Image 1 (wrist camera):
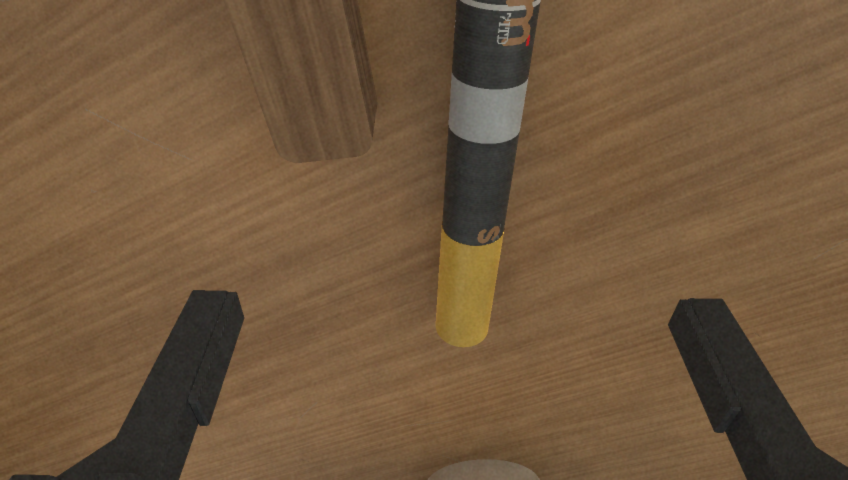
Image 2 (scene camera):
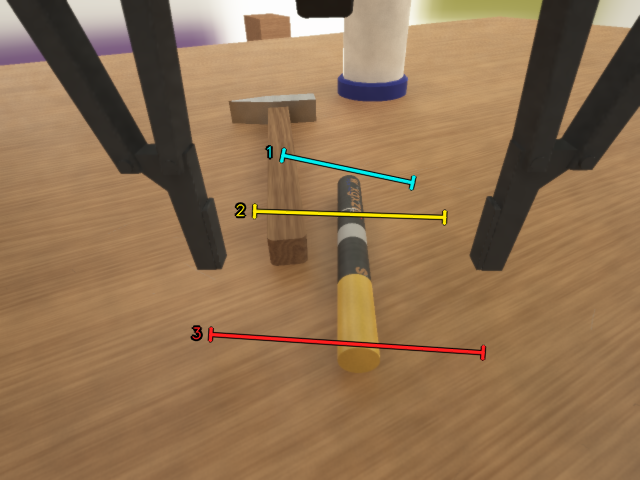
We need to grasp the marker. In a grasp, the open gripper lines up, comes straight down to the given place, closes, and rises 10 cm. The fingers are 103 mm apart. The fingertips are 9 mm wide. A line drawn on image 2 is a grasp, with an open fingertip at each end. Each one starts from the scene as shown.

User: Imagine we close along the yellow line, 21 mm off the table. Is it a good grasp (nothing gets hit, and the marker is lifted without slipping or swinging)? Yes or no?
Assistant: No

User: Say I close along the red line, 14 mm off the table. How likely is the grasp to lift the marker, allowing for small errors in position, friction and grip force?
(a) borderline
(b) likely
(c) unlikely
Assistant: c
